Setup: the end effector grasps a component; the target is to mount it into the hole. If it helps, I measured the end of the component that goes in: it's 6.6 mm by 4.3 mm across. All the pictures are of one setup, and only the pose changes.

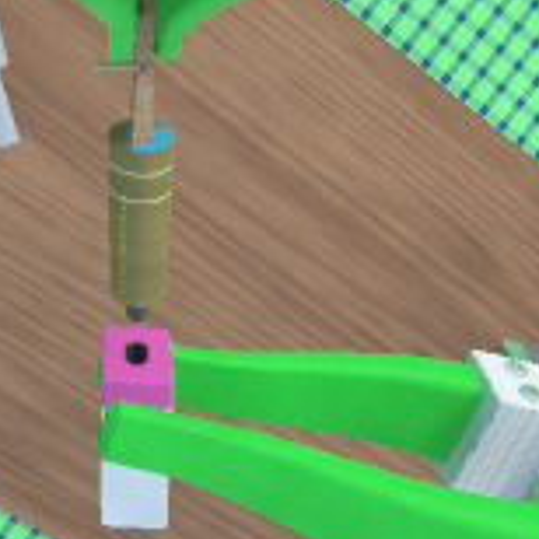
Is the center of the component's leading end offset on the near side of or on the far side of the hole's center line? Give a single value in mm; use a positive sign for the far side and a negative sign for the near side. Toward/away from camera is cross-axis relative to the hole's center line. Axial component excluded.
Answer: 0.0
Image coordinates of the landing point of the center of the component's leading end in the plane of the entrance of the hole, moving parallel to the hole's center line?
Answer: [136, 352]

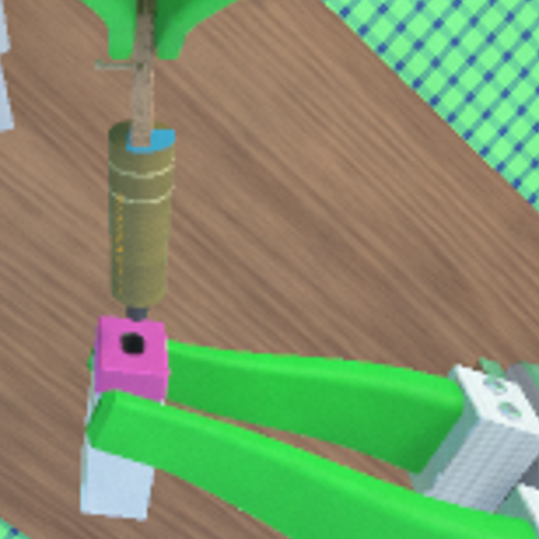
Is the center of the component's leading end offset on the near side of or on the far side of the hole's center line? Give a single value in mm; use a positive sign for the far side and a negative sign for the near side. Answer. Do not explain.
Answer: -1.4
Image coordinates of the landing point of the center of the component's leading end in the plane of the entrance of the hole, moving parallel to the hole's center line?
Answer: [132, 348]
